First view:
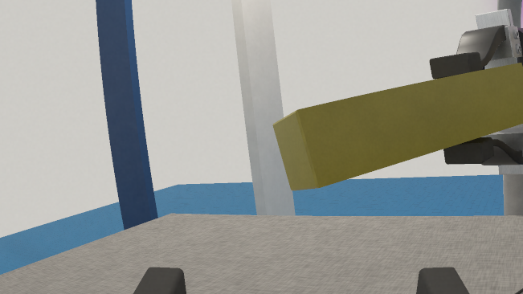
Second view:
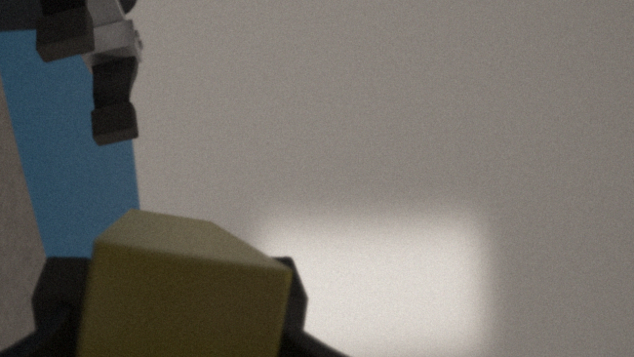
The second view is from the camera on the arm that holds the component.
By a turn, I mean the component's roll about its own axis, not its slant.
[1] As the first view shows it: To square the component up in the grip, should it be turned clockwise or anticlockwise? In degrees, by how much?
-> clockwise, 9°
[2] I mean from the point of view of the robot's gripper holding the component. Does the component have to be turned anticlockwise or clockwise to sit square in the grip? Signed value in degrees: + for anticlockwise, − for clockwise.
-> 9
